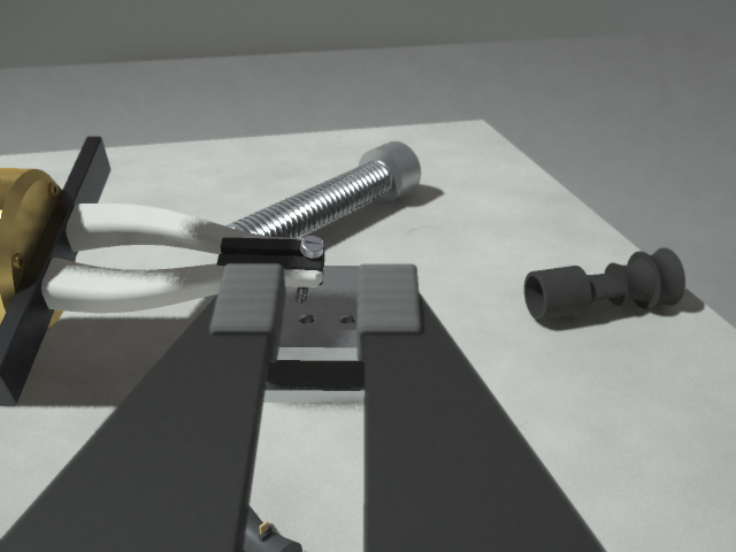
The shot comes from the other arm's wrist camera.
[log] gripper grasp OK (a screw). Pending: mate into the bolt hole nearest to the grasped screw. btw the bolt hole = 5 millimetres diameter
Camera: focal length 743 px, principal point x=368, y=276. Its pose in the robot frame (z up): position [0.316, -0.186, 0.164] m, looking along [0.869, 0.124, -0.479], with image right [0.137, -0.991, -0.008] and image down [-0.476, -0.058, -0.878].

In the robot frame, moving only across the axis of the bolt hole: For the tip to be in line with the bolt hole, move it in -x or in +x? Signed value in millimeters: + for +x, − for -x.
-3

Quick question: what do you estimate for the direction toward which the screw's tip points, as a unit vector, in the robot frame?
[0.28, 0.25, -0.92]

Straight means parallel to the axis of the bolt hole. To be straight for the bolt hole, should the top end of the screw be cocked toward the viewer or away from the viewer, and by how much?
Away from the viewer, 20°

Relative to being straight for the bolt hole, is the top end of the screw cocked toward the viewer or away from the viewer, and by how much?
Toward the viewer, 20°

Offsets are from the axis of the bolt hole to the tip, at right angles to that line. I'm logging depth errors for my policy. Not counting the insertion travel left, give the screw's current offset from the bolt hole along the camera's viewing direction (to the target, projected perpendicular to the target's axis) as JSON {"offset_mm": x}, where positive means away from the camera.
{"offset_mm": 4}

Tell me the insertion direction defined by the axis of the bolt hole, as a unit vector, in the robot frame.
[0.00, 0.00, -1.00]

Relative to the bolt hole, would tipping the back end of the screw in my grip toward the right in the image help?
No

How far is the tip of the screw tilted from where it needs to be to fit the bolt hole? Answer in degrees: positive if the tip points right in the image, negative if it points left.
-10°
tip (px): x=300, y=299
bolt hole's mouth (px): x=306, y=318
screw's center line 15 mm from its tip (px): x=306, y=271
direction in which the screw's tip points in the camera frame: [-0.21, 0.66, 0.72]
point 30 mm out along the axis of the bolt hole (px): x=302, y=243
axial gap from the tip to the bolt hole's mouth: 6 mm
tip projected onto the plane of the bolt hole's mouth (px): x=301, y=313
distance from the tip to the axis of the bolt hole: 4 mm
